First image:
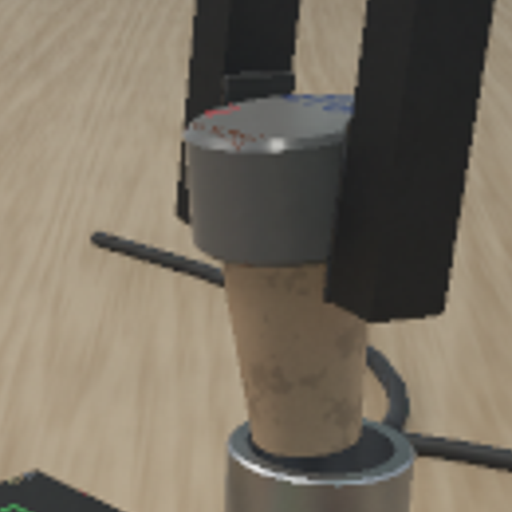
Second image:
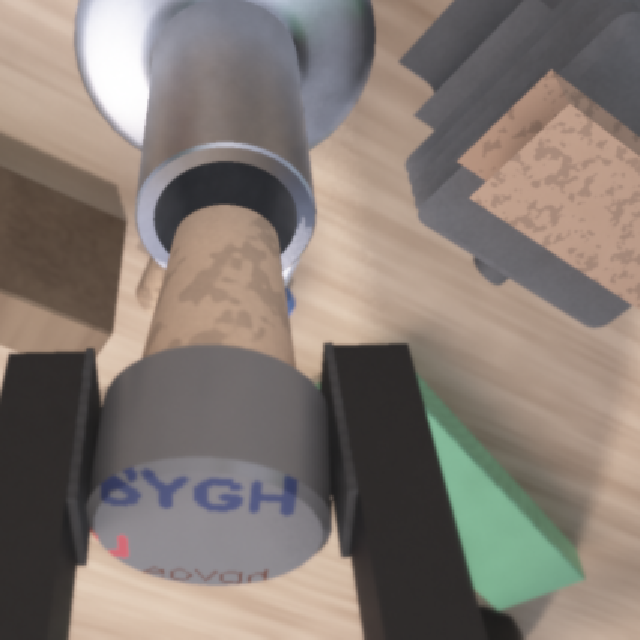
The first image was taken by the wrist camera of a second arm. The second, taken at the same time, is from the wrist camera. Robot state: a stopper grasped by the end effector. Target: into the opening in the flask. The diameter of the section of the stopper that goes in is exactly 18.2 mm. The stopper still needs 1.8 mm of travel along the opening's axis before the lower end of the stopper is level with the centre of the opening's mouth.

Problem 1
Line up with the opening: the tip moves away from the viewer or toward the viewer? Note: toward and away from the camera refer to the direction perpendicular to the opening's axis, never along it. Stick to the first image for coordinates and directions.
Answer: Away
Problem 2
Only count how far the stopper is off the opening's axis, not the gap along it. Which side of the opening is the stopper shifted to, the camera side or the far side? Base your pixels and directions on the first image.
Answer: The camera side, 1.4 mm.
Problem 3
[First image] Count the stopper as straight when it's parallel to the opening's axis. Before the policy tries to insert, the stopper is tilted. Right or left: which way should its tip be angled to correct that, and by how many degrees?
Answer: Left, 6.4 degrees
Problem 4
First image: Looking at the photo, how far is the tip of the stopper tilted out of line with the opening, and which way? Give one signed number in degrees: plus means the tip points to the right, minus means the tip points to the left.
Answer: 6.4°
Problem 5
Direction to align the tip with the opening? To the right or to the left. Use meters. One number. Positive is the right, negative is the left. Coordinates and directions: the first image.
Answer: 0.0019
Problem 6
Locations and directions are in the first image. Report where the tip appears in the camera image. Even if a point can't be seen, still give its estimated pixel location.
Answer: [306, 434]
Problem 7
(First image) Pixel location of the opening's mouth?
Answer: [320, 444]
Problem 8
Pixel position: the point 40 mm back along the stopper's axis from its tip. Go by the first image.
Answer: [289, 134]
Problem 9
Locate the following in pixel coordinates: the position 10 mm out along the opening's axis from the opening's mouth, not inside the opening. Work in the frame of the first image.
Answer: [325, 373]
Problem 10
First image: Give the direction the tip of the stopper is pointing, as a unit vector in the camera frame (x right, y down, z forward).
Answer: [0.13, 0.92, 0.37]
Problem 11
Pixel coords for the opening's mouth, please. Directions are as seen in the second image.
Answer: [225, 221]
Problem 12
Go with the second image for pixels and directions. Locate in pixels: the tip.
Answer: [226, 243]
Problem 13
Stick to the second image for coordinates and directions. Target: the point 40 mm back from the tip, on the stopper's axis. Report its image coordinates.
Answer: [209, 514]
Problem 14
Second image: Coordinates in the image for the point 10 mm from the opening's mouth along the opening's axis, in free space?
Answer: [226, 270]
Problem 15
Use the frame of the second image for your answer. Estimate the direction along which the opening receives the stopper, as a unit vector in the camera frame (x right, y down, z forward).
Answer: [-0.01, -0.65, 0.76]
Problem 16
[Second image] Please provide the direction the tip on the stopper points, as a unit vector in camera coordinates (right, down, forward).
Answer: [0.04, -0.73, 0.69]
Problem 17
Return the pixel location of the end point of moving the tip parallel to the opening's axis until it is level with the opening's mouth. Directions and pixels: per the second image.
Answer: [226, 235]
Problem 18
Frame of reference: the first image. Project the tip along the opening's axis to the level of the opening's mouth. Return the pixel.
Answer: [305, 447]
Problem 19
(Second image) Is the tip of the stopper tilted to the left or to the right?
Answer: The tip is tilted to the right.
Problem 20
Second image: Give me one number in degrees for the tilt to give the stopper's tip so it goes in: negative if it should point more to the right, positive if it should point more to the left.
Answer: +2.8°
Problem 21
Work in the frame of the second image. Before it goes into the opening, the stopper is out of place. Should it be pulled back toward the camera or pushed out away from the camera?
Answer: Pulled back
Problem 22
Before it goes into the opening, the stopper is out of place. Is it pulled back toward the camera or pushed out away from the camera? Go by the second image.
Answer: Pushed out
